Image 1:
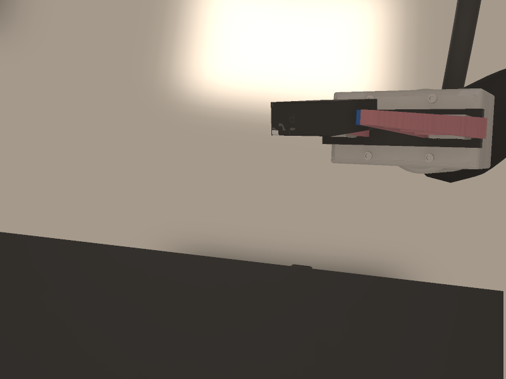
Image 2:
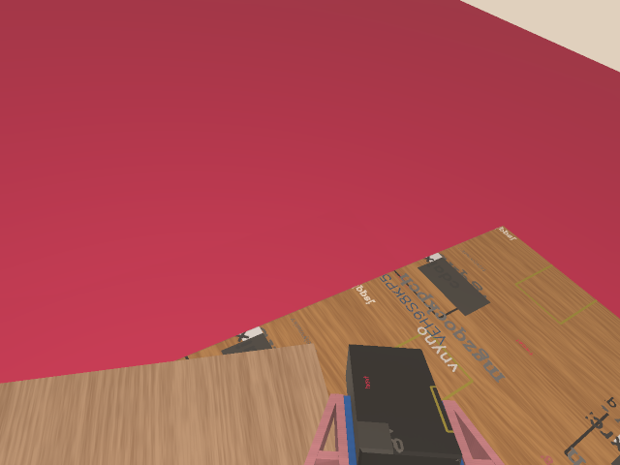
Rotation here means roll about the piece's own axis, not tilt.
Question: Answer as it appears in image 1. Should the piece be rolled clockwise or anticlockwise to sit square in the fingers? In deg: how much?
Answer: 0 degrees
